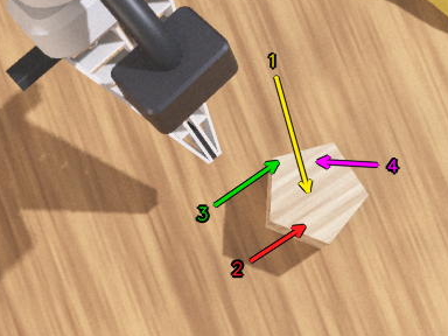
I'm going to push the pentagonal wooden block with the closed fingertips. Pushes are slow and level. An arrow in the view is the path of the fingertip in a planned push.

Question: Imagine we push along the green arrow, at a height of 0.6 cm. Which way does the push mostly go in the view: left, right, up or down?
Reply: right

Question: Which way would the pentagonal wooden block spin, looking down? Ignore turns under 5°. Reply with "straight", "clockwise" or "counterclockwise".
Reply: clockwise
